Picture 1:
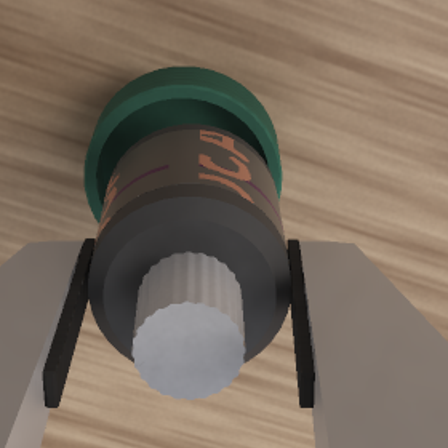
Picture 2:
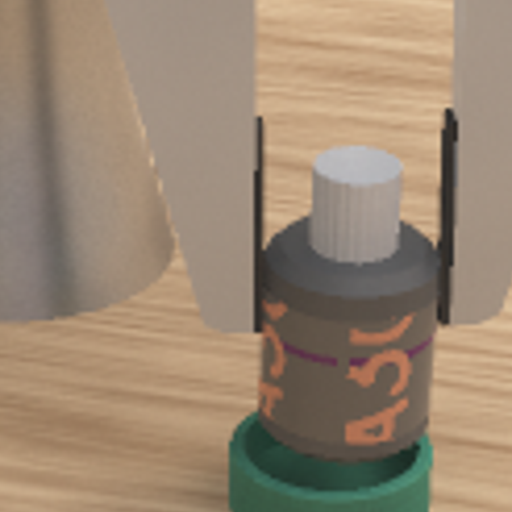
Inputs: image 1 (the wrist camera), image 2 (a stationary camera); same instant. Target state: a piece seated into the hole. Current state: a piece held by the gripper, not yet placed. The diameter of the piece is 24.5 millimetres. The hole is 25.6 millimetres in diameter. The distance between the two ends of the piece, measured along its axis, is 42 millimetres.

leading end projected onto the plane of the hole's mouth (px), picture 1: (192, 189)
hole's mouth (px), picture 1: (183, 180)
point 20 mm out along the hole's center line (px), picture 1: (177, 239)
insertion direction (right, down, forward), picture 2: [0.02, 0.87, 0.49]
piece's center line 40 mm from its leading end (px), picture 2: (357, 176)
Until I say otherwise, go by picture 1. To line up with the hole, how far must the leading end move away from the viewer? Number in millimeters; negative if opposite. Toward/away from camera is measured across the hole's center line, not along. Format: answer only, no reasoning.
-1
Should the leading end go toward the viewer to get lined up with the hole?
yes
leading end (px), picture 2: (342, 426)
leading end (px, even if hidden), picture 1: (192, 199)
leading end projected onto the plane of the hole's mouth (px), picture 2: (341, 449)
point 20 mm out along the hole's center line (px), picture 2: (335, 324)
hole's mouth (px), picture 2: (331, 444)
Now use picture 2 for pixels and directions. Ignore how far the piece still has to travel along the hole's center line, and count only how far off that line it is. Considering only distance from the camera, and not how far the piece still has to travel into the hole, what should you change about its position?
Move it farther from the camera
